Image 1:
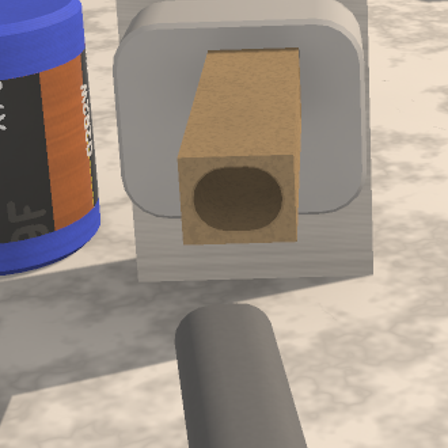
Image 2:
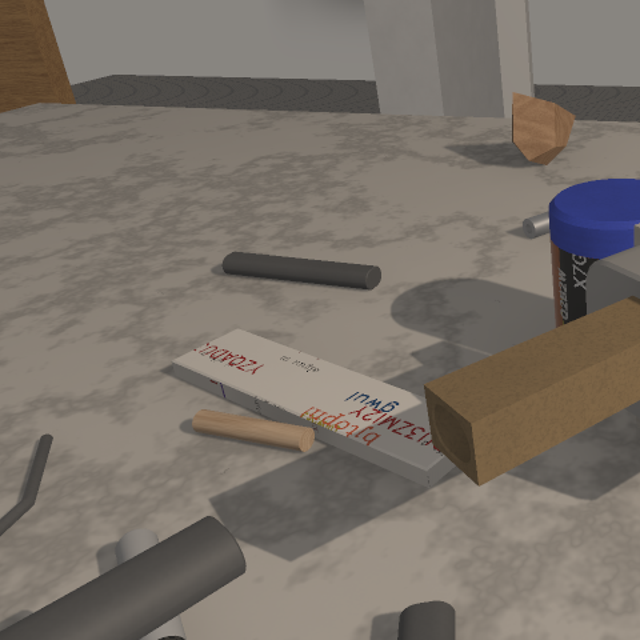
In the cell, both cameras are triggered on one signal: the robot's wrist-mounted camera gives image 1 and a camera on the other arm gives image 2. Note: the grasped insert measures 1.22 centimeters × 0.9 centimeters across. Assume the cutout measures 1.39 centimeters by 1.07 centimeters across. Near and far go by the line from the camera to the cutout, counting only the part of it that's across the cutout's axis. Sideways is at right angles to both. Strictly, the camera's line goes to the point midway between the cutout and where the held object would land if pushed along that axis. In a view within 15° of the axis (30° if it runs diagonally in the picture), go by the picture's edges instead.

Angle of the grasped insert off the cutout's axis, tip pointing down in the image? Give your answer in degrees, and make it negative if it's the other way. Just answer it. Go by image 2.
-6
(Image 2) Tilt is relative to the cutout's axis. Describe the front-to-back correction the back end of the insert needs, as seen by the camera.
Leaning away from the camera
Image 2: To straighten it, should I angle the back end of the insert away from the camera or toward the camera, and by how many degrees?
Away from the camera, 8 degrees
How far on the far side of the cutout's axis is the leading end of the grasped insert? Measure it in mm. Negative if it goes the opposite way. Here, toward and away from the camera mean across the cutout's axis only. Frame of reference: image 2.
-1
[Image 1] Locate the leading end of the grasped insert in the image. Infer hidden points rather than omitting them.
(223, 335)
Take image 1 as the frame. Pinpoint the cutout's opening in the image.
(237, 200)
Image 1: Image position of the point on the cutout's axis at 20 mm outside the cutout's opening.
(229, 257)
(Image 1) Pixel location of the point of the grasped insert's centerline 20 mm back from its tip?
(242, 424)
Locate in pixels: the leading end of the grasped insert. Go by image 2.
(227, 543)
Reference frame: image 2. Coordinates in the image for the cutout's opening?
(450, 434)
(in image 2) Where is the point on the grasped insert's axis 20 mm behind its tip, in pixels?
(92, 623)
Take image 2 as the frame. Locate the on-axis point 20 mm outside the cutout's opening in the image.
(354, 480)
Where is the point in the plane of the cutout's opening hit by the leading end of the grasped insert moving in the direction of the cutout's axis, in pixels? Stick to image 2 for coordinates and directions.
(452, 435)
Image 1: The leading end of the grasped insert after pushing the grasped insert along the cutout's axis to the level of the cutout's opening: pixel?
(243, 198)
